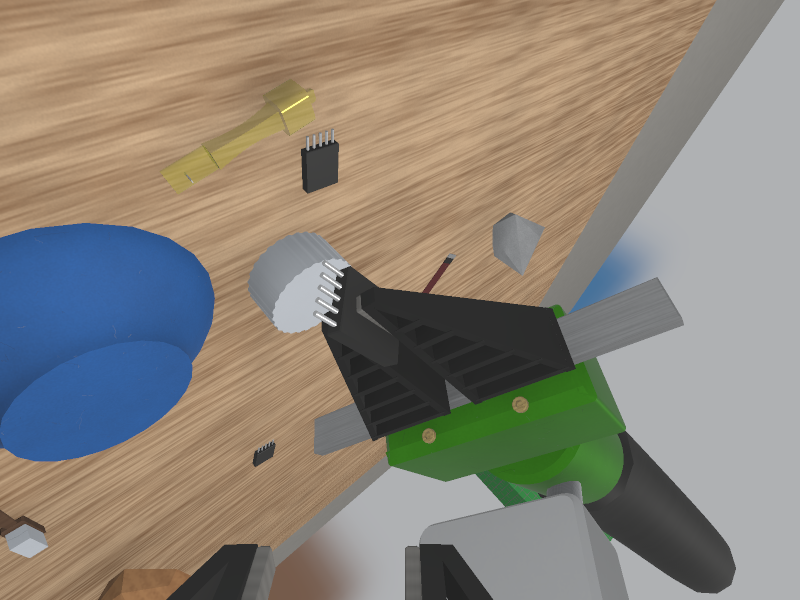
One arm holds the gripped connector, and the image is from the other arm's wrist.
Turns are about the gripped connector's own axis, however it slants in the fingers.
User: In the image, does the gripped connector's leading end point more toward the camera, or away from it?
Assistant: Toward
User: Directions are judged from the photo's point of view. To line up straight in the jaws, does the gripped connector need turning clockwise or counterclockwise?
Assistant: Counterclockwise
